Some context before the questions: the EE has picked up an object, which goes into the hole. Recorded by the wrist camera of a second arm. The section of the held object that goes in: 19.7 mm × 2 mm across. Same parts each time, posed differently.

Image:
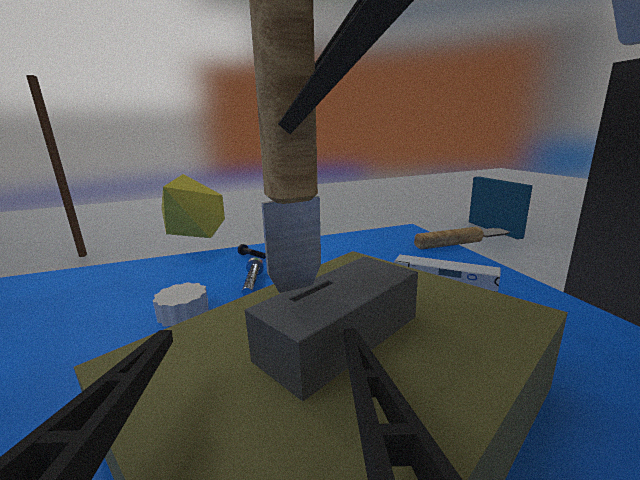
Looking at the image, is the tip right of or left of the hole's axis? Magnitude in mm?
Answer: left, 6.2 mm
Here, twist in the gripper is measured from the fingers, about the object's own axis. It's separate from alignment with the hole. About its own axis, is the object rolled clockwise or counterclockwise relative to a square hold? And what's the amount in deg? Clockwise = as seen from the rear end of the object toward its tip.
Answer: counterclockwise, 18°
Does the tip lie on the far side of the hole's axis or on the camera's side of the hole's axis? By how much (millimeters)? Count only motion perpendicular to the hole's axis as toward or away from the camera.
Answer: camera's side, 5.7 mm
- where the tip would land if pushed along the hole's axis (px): [296, 298]

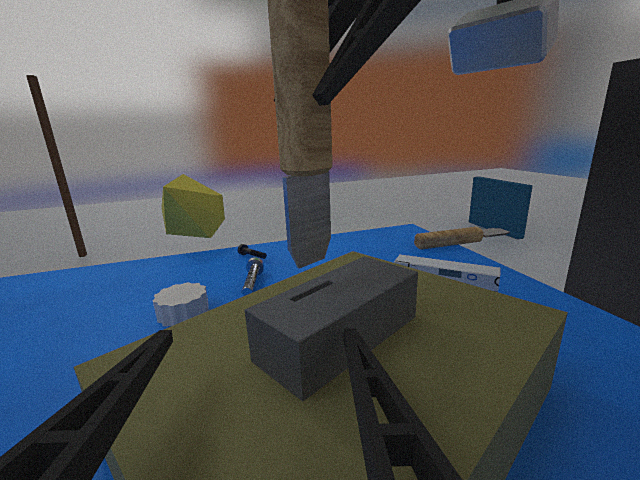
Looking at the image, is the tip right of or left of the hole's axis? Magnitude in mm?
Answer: 0.0 mm
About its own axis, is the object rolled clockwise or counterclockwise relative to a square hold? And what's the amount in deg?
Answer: 0°
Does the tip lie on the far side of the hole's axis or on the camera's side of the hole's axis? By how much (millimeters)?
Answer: 0.0 mm
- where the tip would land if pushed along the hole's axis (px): [312, 290]

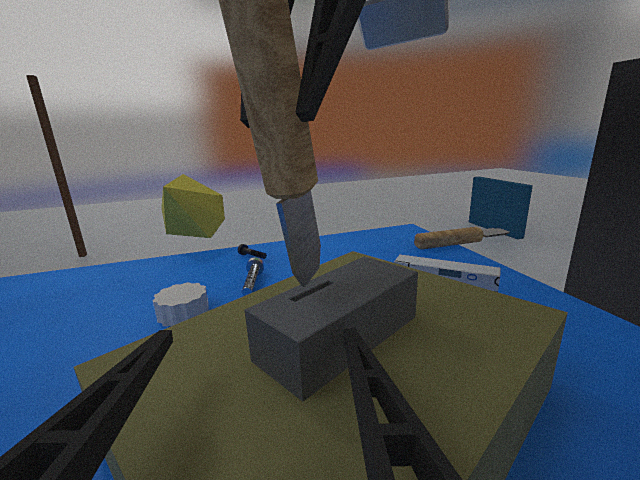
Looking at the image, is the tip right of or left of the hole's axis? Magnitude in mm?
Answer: left, 0.4 mm
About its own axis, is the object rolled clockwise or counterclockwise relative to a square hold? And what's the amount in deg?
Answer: 0°
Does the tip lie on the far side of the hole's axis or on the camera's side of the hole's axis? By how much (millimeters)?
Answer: camera's side, 3.4 mm
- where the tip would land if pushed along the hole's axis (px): [312, 294]

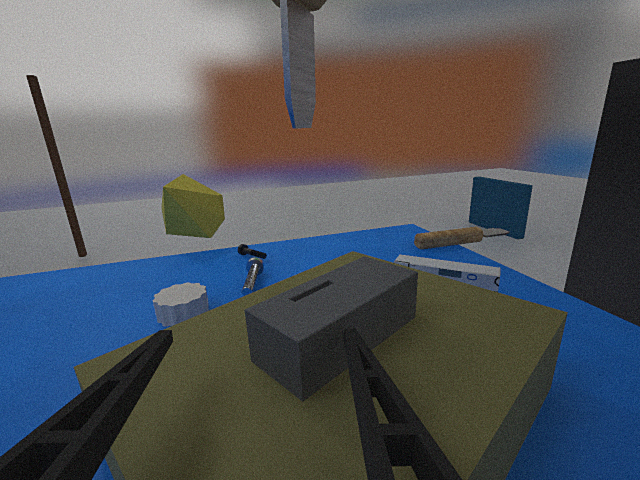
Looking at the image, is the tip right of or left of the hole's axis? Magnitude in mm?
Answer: left, 0.7 mm
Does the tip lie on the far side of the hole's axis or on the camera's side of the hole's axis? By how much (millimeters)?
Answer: camera's side, 3.0 mm
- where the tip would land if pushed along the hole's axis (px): [311, 293]

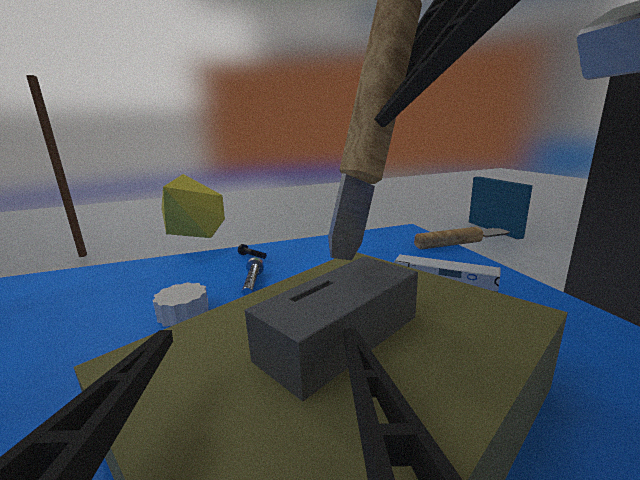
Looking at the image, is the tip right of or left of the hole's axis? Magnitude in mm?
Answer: right, 11.6 mm
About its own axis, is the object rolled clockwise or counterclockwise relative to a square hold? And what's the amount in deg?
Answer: counterclockwise, 26°
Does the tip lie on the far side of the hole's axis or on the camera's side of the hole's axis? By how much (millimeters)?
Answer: far side, 12.4 mm
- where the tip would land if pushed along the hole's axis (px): [341, 275]

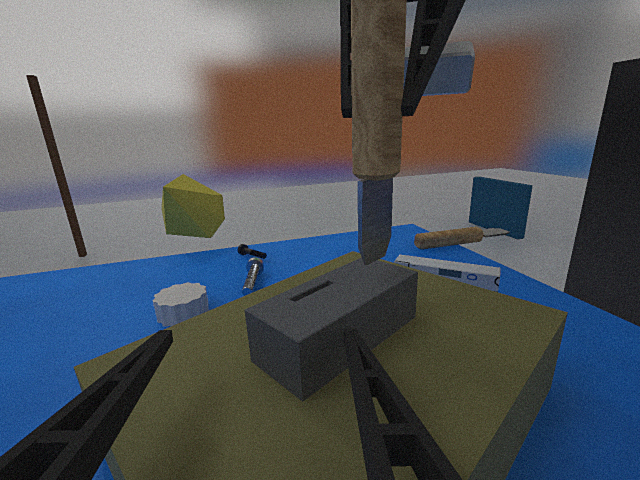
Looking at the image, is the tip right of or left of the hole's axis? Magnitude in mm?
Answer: right, 24.3 mm
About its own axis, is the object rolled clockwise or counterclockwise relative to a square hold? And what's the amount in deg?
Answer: clockwise, 25°
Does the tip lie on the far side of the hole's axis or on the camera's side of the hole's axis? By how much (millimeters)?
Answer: far side, 10.8 mm
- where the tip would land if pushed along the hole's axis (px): [374, 277]

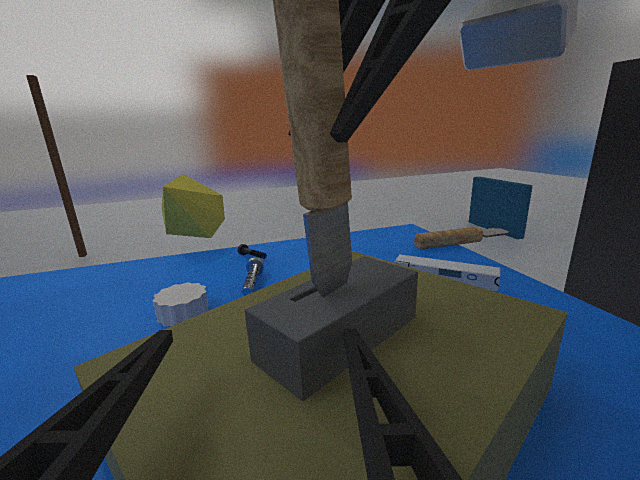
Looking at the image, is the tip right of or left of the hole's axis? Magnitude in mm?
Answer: right, 8.2 mm
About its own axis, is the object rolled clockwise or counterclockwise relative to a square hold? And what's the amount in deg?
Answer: 0°
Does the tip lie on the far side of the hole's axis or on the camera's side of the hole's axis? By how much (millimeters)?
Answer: camera's side, 1.9 mm
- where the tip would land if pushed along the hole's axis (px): [334, 291]
